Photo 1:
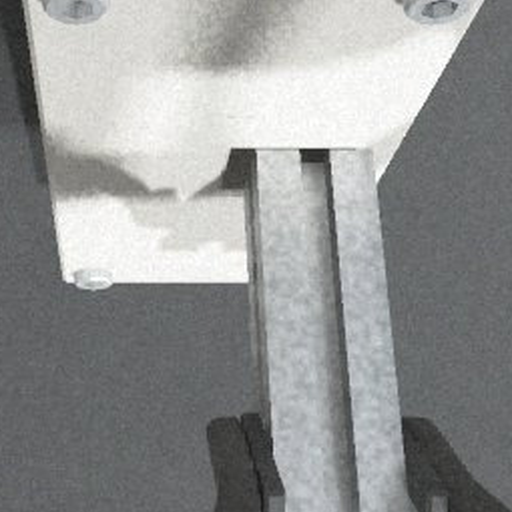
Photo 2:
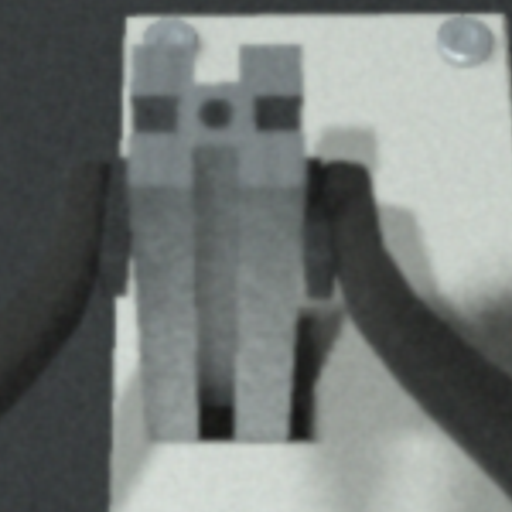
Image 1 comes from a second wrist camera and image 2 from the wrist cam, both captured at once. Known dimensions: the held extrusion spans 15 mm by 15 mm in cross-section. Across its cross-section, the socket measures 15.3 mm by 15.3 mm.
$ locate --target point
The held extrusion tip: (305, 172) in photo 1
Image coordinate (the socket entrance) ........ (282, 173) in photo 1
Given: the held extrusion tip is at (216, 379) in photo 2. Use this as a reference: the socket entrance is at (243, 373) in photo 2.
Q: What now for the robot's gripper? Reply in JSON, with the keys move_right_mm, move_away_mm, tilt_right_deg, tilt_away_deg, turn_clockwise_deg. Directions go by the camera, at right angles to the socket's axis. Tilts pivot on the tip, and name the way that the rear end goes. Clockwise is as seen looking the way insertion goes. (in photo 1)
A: {"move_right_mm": -3.0, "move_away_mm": 0.2, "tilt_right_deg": 0, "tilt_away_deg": 0, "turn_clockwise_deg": 0}

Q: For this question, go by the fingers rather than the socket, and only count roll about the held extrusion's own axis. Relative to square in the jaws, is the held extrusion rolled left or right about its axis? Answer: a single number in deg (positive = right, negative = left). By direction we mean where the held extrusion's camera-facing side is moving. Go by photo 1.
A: 0

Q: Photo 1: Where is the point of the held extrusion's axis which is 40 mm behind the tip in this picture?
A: (327, 476)

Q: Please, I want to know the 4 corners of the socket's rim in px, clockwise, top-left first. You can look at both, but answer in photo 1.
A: (231, 150), (350, 150), (328, 194), (220, 194)

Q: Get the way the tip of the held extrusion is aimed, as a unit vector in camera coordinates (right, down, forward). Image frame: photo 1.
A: [0.00, -0.92, 0.39]

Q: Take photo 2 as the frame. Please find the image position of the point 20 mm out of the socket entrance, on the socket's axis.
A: (246, 279)

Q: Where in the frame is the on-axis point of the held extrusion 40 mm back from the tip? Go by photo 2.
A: (216, 171)

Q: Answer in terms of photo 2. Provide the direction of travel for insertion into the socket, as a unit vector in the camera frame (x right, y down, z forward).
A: [0.05, 0.52, 0.85]

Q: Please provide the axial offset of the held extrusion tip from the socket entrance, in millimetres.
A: 0 mm

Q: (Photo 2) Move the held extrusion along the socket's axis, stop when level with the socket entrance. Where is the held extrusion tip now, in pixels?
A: (216, 379)

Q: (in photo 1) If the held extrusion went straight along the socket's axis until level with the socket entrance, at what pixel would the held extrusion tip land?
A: (304, 171)
